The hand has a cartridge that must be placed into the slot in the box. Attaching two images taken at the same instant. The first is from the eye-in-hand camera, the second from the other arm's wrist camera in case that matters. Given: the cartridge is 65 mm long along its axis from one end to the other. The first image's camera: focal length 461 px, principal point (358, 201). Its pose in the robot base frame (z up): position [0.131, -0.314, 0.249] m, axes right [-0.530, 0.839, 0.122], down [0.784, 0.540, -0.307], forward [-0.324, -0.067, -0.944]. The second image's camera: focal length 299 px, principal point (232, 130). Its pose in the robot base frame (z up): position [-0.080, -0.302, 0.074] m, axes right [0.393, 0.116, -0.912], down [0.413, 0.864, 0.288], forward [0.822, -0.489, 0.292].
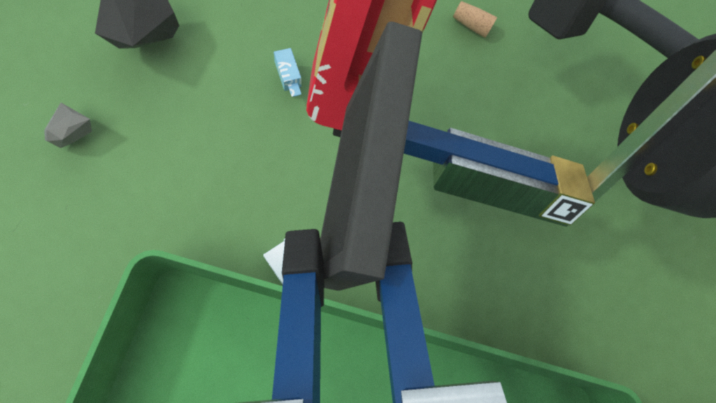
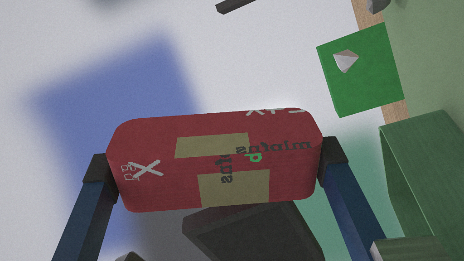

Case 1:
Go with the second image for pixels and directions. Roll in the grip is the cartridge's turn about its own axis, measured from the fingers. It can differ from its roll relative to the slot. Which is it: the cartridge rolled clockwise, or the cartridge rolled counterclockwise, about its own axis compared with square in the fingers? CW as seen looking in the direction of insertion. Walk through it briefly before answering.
Across its leading end, its midline runs from (181, 225) to (282, 186)
Square in the fingers, that would run from (184, 213) to (284, 199)
So it's rolled about 15° clockwise
=> clockwise
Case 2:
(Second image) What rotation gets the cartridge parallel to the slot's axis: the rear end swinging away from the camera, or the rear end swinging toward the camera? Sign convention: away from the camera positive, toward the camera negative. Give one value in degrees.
-1
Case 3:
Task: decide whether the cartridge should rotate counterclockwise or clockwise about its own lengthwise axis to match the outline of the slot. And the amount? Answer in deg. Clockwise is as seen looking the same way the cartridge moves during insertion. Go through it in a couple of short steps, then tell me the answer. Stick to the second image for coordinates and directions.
Across its leading end, its midline runs from (181, 225) to (282, 186)
Matched to the slot, that would run from (181, 226) to (282, 186)
So it's rolled about 1° counterclockwise
=> clockwise, 1 degree
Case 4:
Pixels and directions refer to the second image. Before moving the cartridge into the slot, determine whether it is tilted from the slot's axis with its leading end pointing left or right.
left
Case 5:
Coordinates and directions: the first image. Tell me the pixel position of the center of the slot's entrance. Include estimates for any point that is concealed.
(388, 24)
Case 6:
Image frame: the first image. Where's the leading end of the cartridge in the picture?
(378, 76)
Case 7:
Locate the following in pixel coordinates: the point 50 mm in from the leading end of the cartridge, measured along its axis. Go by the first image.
(349, 231)
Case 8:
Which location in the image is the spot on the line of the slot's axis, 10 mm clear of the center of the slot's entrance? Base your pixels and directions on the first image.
(389, 42)
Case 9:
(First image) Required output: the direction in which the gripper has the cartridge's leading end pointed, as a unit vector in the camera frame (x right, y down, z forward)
[0.17, -0.95, 0.27]
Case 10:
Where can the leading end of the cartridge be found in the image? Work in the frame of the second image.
(230, 207)
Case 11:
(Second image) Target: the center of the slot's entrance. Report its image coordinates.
(205, 188)
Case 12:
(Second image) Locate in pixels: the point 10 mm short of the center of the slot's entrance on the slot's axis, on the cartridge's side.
(207, 203)
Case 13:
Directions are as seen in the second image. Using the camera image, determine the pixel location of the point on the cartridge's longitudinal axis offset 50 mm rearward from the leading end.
(270, 256)
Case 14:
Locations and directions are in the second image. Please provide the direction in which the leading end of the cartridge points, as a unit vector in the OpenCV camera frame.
[-0.45, -0.70, -0.55]
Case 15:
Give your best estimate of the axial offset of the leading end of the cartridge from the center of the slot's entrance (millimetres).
13.6 mm
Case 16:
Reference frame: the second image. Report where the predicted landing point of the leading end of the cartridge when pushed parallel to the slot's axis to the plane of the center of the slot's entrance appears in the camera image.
(228, 186)
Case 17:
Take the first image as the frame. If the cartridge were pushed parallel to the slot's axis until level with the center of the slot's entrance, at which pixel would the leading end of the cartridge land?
(378, 51)
